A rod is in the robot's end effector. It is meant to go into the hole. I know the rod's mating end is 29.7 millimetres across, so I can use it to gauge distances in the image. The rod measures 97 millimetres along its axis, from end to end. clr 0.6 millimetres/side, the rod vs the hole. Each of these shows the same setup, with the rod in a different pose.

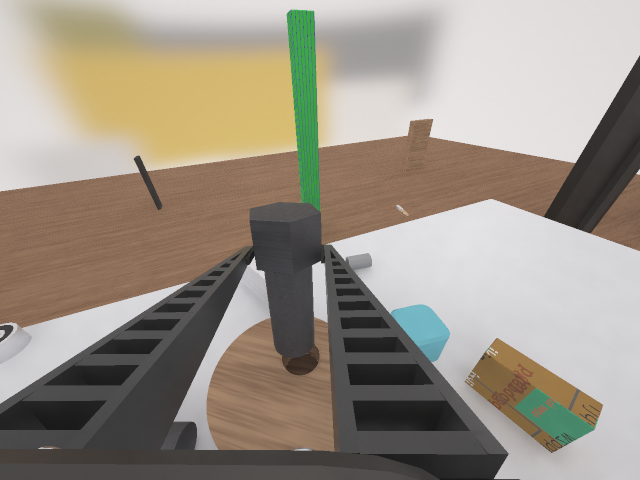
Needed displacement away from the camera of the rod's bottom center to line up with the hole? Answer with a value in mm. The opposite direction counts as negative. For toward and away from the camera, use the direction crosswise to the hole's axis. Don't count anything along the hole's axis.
4.1
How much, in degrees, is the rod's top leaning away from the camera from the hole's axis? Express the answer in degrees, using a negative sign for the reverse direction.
10
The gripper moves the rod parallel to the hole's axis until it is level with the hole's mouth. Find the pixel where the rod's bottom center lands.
[297, 360]
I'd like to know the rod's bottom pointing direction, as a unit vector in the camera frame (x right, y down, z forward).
[0.03, 0.91, 0.41]

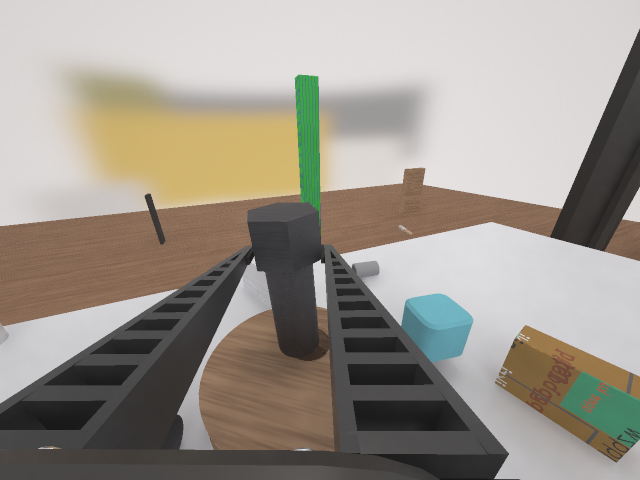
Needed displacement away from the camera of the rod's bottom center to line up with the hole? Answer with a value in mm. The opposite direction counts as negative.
-1.0
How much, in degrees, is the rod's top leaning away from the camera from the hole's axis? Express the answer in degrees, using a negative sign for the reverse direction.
0
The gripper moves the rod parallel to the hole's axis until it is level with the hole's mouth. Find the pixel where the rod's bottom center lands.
[299, 341]
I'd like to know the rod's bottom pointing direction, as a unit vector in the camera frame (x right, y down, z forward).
[0.08, 0.91, 0.41]

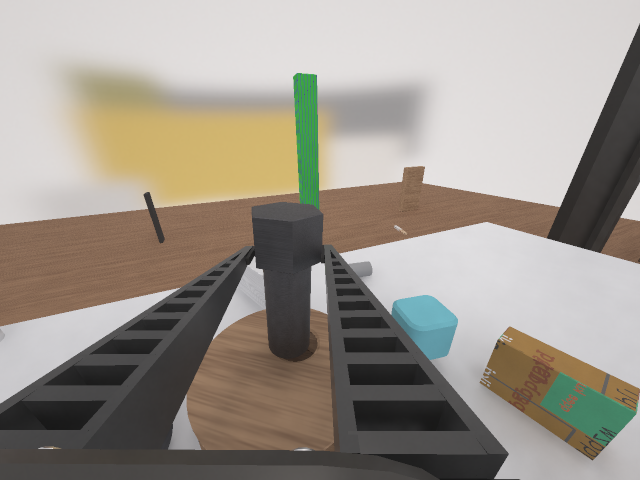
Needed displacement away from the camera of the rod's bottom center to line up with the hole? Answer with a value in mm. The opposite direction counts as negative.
1.9
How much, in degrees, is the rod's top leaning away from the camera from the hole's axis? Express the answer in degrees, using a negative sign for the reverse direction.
1
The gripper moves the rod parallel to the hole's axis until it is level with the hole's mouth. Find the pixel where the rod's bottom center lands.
[289, 345]
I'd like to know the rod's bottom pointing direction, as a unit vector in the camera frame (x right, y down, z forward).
[-0.02, 0.92, 0.40]

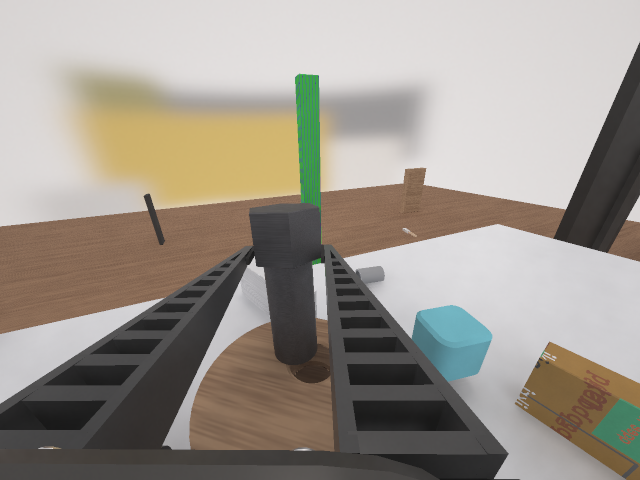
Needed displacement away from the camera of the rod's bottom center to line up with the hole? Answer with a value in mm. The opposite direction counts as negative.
-9.2
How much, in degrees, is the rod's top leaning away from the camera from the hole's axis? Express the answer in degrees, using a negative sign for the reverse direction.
7
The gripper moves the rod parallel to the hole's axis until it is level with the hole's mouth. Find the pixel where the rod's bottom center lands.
[296, 350]
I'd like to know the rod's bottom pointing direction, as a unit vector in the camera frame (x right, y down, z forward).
[0.05, 0.95, 0.30]

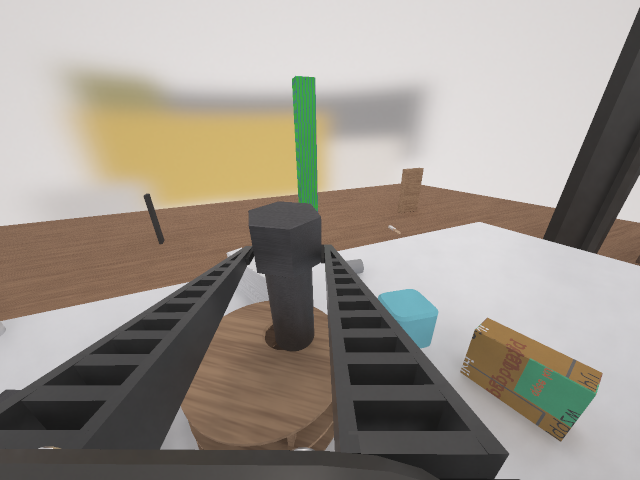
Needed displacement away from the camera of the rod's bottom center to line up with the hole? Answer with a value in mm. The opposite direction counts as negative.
5.8
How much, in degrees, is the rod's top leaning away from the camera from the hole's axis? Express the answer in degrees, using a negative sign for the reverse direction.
-5
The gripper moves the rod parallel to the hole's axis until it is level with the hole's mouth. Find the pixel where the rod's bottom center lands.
[295, 337]
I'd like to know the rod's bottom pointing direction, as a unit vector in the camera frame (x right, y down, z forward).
[0.03, 0.87, 0.50]

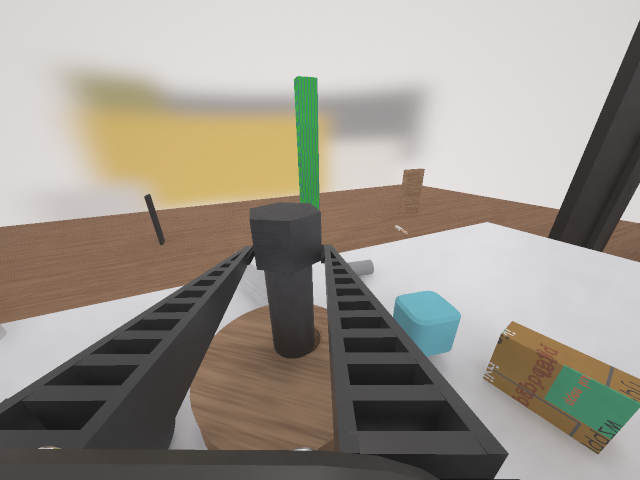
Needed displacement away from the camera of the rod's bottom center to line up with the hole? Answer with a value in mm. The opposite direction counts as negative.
3.7
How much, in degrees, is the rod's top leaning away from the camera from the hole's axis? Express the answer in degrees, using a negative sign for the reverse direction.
1
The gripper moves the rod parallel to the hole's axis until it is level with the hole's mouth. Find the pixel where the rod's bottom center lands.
[294, 341]
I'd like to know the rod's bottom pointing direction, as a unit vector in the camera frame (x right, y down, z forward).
[0.03, 0.92, 0.40]

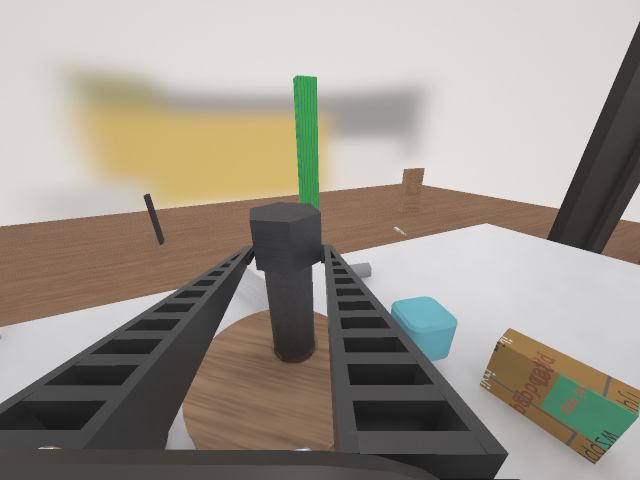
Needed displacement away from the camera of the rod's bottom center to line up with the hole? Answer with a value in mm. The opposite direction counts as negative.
0.0
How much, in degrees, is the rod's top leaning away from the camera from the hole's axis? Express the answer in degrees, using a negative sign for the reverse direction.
0
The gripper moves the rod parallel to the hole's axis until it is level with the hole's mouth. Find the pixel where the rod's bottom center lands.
[294, 344]
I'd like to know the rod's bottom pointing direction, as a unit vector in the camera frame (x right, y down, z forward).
[0.03, 0.91, 0.41]

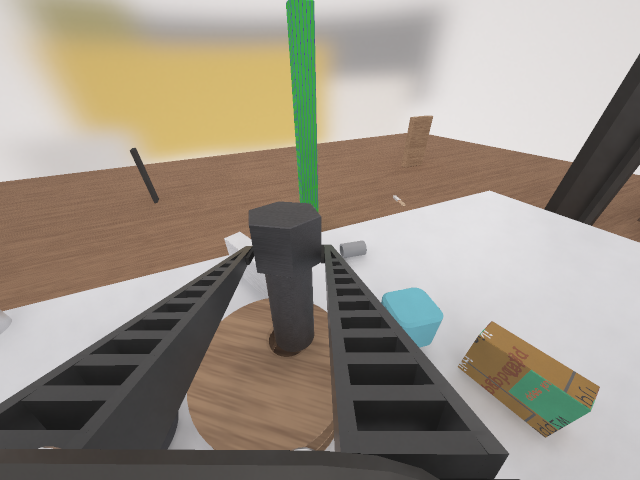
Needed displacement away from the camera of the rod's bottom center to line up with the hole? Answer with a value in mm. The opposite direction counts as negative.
3.8
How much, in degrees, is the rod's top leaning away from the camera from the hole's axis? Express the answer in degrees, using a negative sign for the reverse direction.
6
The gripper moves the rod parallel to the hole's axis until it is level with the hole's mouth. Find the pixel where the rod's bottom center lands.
[295, 340]
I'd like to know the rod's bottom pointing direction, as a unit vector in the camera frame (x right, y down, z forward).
[0.02, 0.87, 0.49]
